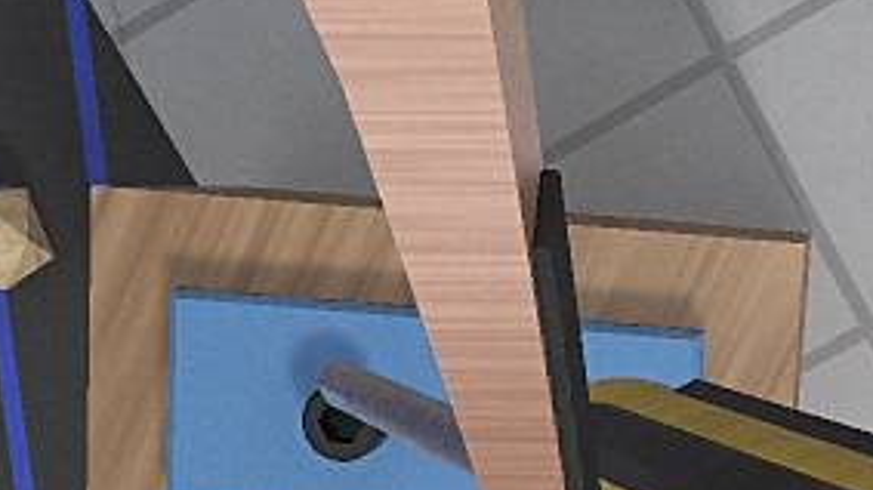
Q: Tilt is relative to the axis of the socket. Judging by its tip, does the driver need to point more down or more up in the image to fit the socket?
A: down
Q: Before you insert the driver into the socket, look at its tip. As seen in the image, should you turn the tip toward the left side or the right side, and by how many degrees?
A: The right side, 27 degrees
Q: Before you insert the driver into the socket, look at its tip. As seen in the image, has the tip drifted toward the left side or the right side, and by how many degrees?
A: The left side, 27 degrees
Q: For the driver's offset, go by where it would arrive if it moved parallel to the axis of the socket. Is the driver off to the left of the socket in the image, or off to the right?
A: It's off to the right.
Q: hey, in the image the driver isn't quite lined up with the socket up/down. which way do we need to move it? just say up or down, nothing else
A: down
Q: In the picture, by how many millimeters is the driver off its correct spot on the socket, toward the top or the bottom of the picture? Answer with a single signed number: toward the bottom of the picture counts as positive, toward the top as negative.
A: -5.2 mm
